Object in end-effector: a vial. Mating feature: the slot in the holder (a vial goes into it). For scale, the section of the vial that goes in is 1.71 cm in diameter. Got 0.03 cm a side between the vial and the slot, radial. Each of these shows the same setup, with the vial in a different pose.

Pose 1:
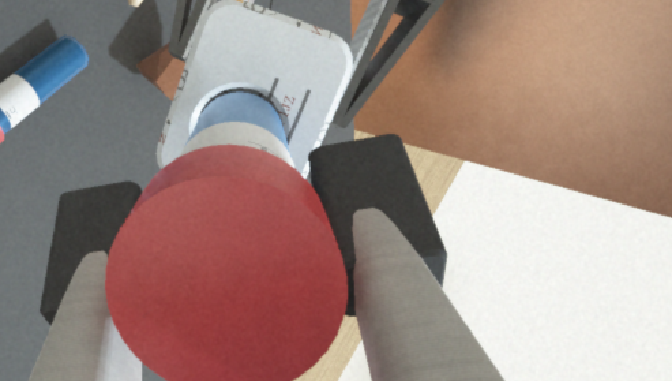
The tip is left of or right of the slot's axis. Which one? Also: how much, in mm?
0.0 mm
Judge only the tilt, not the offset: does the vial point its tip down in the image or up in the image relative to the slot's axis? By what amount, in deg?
0 degrees
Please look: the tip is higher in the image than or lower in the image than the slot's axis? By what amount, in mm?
lower, 0.1 mm
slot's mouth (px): (239, 132)

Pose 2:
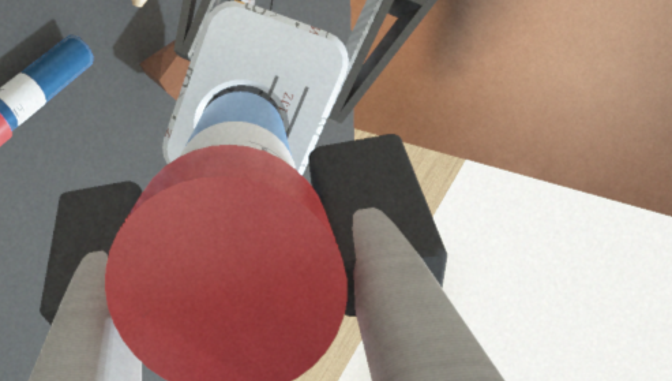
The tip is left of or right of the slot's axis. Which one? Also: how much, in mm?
0.0 mm
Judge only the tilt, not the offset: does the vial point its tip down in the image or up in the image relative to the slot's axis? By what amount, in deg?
0 degrees
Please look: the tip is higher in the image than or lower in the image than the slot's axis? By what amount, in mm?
higher, 0.2 mm
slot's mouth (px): (240, 127)

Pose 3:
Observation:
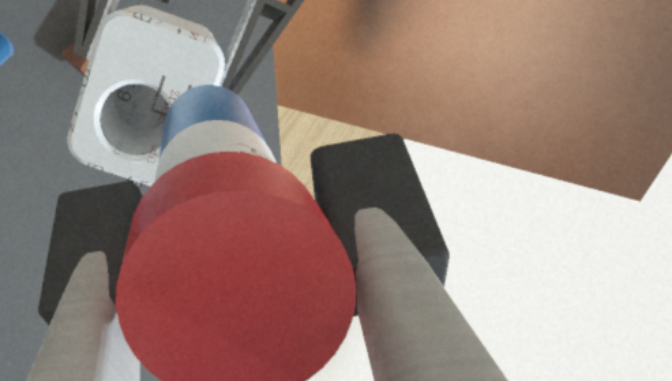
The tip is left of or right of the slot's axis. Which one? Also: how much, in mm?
right, 16.6 mm
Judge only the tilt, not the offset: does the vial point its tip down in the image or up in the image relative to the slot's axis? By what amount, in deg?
0 degrees
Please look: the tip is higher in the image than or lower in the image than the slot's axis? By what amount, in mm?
higher, 4.2 mm
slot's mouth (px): (135, 121)

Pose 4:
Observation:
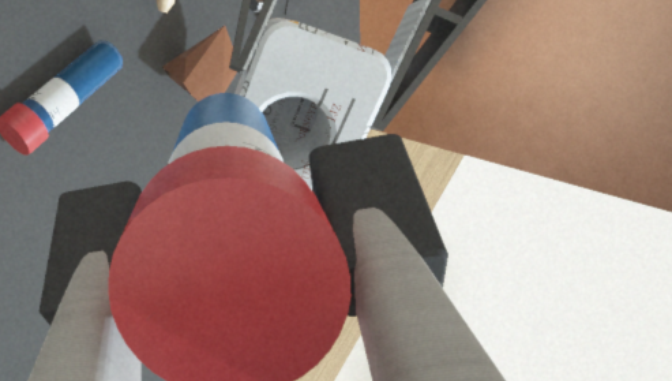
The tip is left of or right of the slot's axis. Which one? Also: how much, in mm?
left, 14.9 mm
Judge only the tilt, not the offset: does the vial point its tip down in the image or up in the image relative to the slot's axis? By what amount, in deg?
0 degrees
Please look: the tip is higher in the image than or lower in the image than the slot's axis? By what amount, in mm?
higher, 4.1 mm
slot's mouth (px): (292, 134)

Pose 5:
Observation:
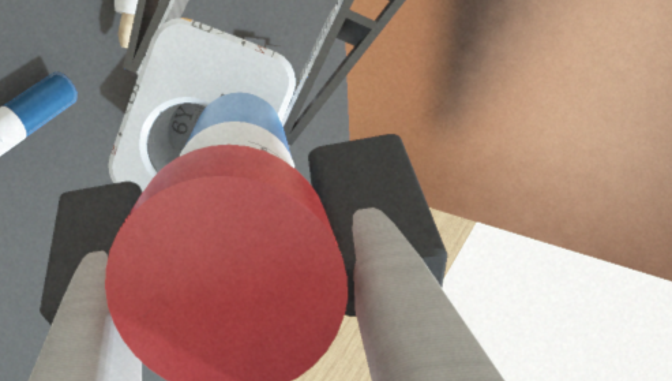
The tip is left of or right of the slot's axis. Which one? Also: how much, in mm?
right, 10.8 mm
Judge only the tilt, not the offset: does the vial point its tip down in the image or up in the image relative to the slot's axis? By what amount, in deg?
up, 6 degrees
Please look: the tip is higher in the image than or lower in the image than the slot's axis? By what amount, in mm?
higher, 2.7 mm
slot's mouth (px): (186, 145)
